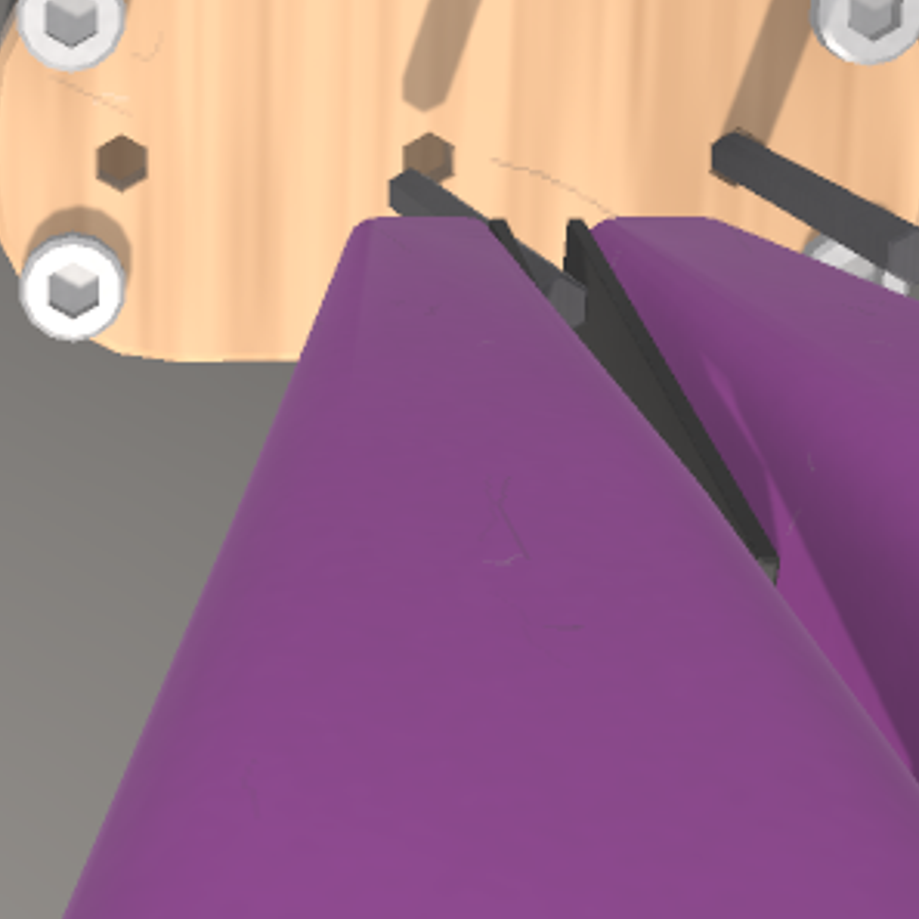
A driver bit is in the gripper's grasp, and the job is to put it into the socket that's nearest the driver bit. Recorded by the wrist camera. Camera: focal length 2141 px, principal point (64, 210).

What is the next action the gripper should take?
Tilt the driver bit's tail end 3 deg to the left, pivoting on its tip. Move the driver bit 2 mm to the right and 1 mm toward the top of the picture. Then slide it straight in.
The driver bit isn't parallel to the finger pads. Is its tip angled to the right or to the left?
Left
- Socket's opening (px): (429, 160)
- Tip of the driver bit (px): (409, 192)
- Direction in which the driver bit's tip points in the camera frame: [-0.05, -0.17, 0.98]
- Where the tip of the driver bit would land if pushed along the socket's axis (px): (396, 176)
